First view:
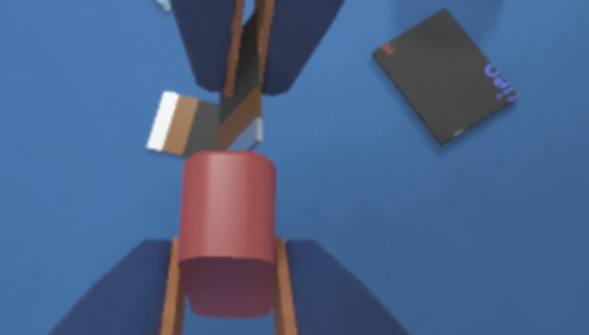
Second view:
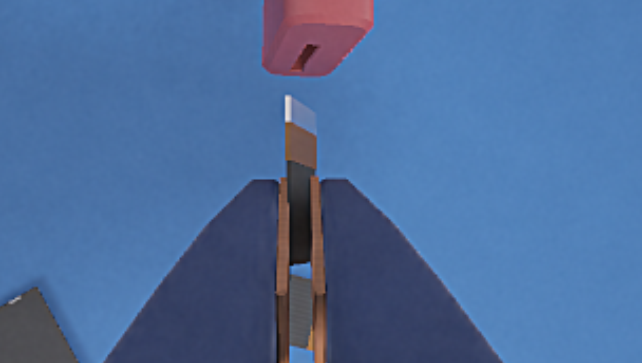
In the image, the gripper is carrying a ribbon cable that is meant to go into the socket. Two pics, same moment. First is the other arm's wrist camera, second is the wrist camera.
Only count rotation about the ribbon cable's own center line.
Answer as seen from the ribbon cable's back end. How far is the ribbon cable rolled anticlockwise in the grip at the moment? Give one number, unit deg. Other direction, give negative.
15
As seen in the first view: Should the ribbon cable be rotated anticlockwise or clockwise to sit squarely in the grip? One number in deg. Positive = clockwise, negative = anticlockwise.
-15
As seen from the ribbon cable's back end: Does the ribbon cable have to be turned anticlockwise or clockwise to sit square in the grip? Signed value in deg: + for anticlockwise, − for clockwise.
-15
